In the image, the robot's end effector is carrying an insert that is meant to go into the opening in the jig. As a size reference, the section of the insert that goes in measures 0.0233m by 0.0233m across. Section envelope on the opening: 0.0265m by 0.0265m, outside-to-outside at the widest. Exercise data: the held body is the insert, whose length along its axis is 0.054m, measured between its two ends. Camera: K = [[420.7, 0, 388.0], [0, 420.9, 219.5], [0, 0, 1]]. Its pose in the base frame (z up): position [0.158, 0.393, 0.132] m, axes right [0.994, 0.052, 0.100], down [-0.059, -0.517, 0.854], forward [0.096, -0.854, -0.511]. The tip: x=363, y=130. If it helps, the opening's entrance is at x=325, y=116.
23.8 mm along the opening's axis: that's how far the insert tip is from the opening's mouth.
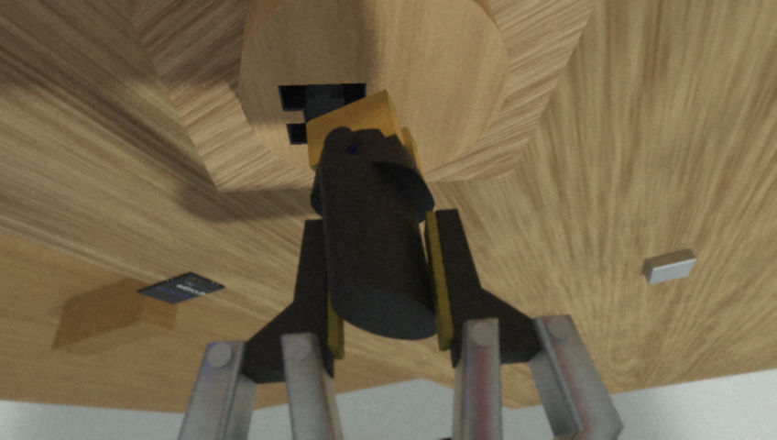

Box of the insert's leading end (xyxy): [311, 92, 410, 161]
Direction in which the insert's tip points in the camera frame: [-0.15, -0.86, 0.49]
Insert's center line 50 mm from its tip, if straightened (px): x=379, y=299
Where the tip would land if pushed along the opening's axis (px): x=358, y=73
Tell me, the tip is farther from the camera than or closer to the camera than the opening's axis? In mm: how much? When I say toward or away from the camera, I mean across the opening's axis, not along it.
Closer, 18 mm
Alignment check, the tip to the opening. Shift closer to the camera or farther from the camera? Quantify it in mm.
Farther, 18 mm
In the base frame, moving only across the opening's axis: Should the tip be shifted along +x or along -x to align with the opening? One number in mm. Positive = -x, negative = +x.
+11
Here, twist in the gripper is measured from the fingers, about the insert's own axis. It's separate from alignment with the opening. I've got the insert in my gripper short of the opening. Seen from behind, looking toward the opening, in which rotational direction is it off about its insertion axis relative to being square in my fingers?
Counter-clockwise
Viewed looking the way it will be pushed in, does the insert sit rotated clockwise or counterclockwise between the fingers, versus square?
counterclockwise
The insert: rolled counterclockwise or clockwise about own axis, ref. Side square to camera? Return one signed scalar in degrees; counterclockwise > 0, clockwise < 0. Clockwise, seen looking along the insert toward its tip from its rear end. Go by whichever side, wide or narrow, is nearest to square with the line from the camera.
+19
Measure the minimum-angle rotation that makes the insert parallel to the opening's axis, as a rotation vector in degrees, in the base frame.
[-1, -3, 0]
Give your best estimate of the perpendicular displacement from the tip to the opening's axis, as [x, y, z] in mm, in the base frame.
[-11.4, -17.7, 0.0]
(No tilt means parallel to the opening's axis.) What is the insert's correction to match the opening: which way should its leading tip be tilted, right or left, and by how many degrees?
Right, 3 degrees
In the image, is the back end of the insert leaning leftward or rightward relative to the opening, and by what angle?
Rightward, 3°
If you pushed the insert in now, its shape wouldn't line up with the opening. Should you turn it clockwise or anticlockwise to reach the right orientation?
Turn it clockwise.
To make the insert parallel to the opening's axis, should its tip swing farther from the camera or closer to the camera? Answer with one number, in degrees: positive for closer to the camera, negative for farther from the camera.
-1
